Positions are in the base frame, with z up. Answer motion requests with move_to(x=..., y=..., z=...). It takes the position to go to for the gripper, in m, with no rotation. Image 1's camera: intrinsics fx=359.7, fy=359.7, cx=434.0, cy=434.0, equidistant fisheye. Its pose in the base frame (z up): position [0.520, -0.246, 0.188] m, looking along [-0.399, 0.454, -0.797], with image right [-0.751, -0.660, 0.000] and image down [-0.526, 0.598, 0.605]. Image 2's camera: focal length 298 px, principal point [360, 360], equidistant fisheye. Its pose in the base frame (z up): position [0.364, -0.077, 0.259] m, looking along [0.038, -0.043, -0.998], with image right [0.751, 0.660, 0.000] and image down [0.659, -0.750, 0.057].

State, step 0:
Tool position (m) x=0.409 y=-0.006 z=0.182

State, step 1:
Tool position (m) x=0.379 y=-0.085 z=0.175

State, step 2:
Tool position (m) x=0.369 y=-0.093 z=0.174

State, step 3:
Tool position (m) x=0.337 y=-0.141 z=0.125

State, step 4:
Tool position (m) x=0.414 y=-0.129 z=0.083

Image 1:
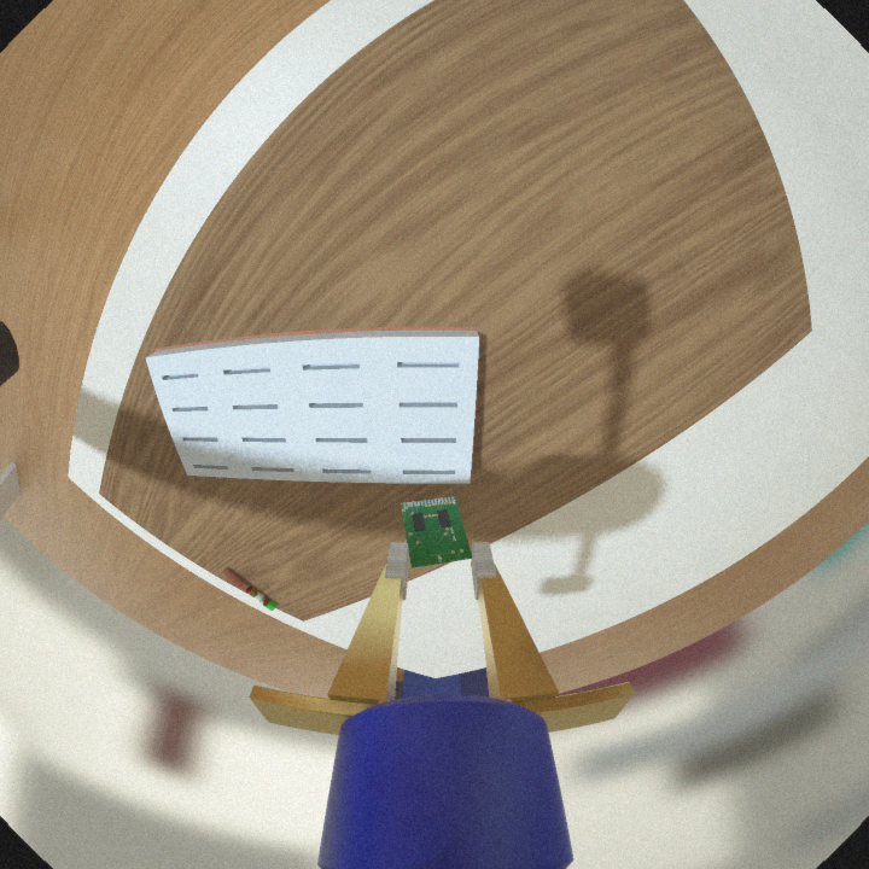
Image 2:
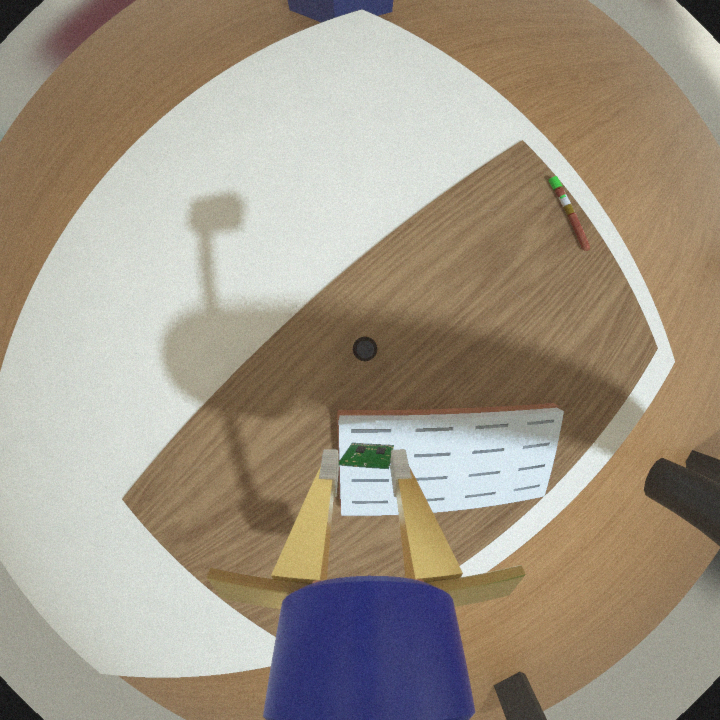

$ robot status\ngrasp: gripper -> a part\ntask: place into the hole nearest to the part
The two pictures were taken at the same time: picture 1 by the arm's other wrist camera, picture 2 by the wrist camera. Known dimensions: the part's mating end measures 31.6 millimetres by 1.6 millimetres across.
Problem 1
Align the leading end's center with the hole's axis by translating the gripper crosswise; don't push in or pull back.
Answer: move_to(x=0.414, y=-0.129, z=0.083)

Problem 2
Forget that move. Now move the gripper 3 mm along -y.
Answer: move_to(x=0.414, y=-0.132, z=0.083)
